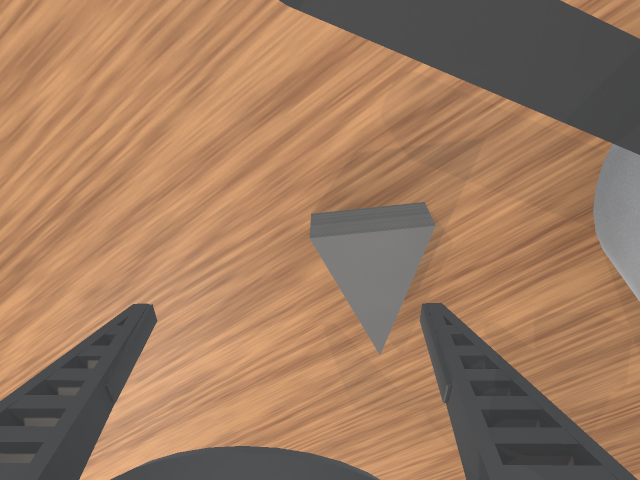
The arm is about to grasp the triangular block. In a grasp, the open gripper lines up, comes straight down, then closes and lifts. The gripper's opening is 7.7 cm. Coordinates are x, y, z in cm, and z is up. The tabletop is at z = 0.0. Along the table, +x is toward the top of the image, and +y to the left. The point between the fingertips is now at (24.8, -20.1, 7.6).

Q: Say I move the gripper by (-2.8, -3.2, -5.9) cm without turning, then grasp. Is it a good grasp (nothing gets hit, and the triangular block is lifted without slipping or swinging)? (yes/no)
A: yes

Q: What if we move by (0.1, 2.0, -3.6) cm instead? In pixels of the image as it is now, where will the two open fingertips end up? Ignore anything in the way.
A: (134, 244) and (344, 243)

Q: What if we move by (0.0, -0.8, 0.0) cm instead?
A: (182, 312) and (448, 311)

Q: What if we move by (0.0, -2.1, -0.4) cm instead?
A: (230, 303) and (488, 302)

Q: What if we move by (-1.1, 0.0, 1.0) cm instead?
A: (151, 364) and (422, 364)

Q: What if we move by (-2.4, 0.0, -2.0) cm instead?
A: (188, 325) and (400, 325)

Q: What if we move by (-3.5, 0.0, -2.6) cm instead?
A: (197, 335) and (395, 335)
